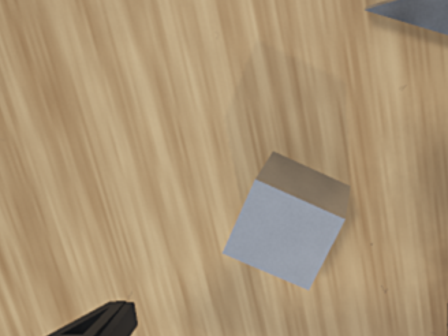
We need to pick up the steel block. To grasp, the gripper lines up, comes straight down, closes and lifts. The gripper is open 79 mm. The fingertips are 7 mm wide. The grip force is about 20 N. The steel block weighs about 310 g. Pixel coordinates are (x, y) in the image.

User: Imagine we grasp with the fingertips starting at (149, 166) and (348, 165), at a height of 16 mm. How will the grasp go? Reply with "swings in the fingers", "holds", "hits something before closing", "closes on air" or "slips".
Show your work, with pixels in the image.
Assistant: Way in: clear.
The fingers overlap it by 16 mm from their tips.
They meet a corner or a slope.
That's too steep for friction to hold.
Answer: slips
